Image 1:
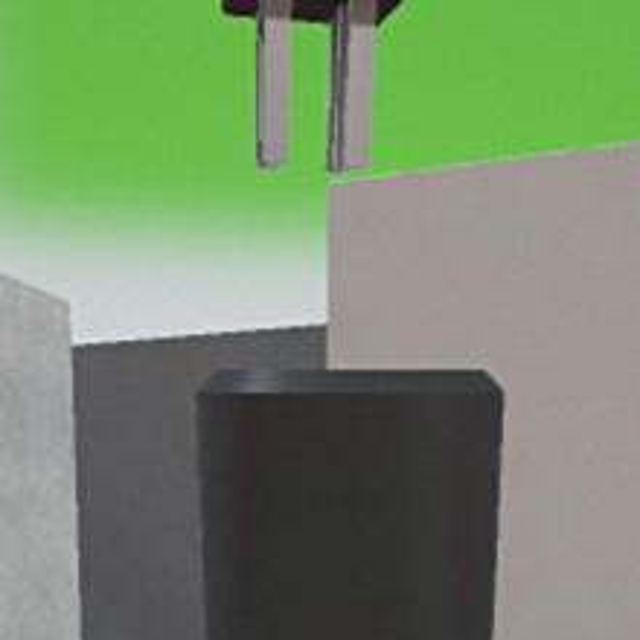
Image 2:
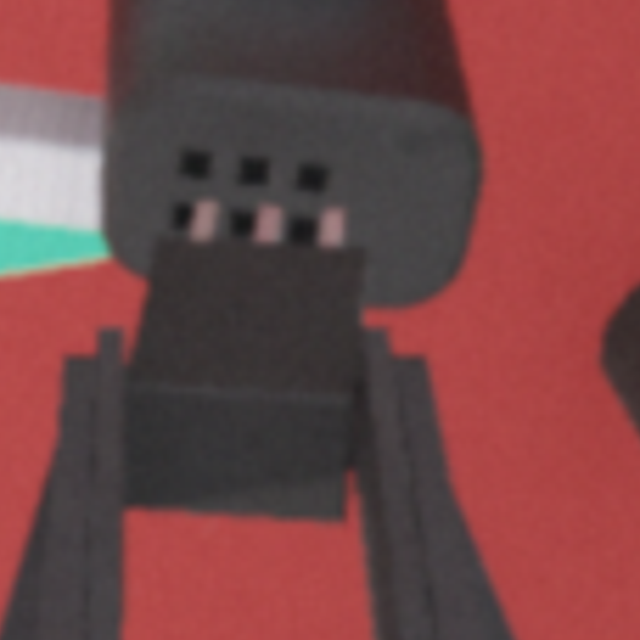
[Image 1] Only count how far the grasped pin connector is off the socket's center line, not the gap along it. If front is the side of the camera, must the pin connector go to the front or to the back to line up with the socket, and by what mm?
To the front, 0.8 mm.
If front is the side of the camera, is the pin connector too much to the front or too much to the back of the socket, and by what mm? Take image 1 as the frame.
Too much to the back, 0.8 mm.
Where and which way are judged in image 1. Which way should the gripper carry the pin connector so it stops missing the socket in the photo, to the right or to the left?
It should carry it to the right.
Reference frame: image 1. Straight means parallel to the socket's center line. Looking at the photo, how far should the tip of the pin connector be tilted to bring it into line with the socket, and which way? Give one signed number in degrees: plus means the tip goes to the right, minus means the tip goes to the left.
3°
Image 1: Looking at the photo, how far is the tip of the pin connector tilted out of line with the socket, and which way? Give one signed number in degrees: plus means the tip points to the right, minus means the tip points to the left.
-3°
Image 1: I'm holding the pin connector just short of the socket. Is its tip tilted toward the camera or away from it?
Away from the camera.
